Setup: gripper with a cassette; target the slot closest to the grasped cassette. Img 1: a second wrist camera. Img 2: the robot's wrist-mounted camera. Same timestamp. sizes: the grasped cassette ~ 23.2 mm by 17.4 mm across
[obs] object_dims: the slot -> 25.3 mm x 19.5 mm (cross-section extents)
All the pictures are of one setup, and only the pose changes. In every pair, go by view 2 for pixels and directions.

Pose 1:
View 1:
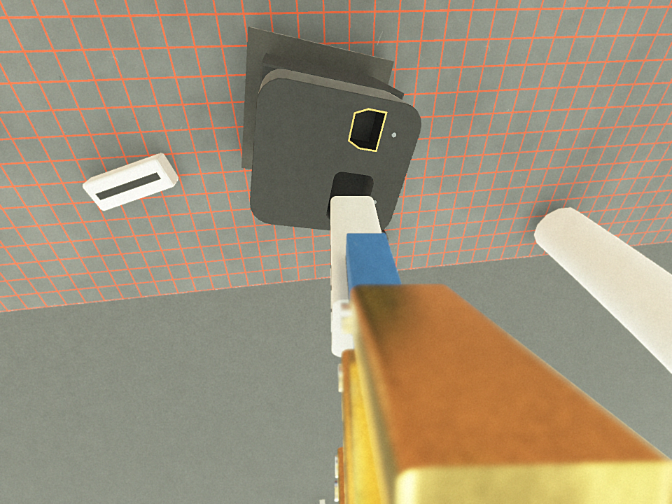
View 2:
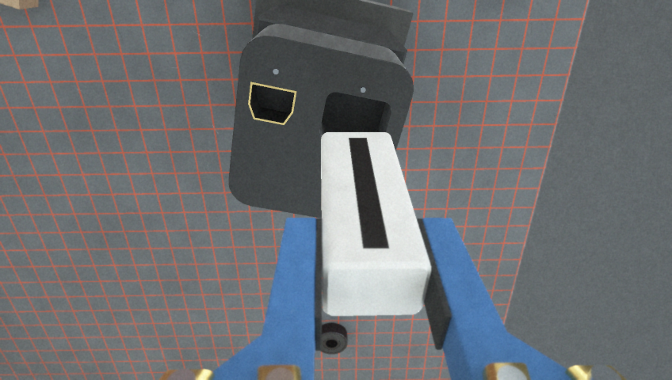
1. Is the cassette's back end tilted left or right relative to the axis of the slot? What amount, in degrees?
right, 1°

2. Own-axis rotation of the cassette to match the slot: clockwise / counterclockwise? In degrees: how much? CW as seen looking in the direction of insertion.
clockwise, 11°

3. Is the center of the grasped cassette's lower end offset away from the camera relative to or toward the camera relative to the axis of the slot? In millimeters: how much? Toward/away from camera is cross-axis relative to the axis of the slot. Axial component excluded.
away, 3 mm

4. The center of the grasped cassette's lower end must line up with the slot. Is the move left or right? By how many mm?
right, 2 mm
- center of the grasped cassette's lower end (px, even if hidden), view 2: (355, 153)
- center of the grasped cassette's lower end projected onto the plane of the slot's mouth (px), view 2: (352, 130)

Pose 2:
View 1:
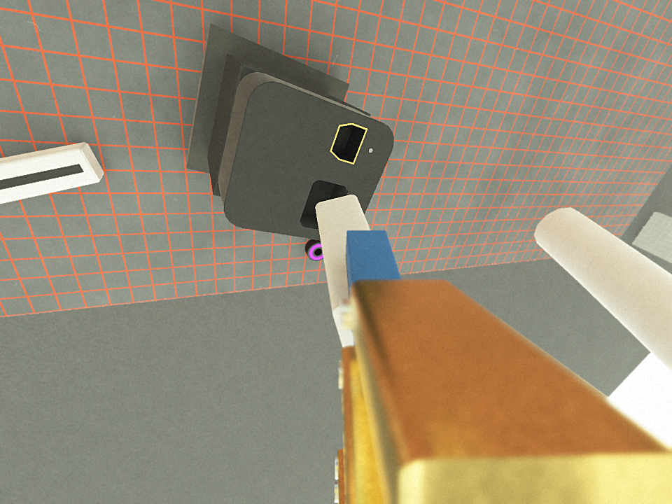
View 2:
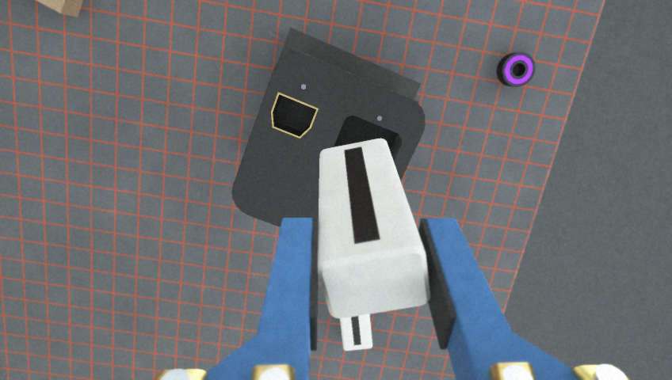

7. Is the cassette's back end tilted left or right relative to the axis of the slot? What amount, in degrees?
right, 1°

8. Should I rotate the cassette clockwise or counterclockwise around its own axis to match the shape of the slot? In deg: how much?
clockwise, 34°

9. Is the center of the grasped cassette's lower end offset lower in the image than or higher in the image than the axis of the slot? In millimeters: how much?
lower, 2 mm

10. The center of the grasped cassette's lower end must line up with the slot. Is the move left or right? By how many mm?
right, 6 mm
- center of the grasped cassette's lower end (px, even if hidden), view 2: (356, 165)
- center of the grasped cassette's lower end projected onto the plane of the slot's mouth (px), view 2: (352, 150)

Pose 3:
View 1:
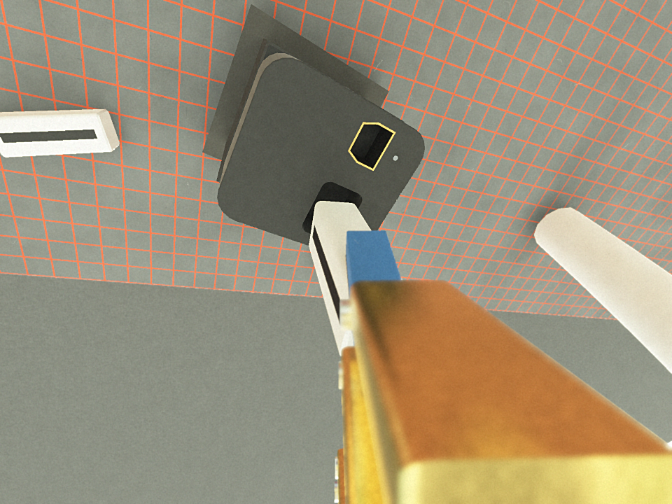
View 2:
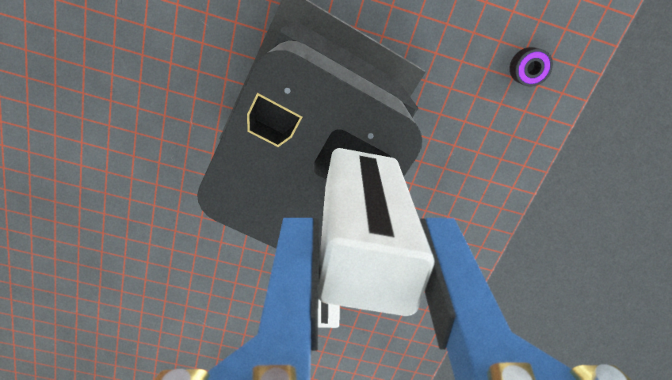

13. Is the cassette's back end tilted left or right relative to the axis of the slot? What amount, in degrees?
0°

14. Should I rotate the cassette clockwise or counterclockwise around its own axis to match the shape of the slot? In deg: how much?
clockwise, 18°

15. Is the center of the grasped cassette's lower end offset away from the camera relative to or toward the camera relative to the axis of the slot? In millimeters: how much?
away, 2 mm

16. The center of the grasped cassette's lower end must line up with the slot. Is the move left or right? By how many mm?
left, 3 mm
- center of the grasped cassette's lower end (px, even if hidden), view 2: (361, 175)
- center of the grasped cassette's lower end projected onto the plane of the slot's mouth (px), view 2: (360, 168)
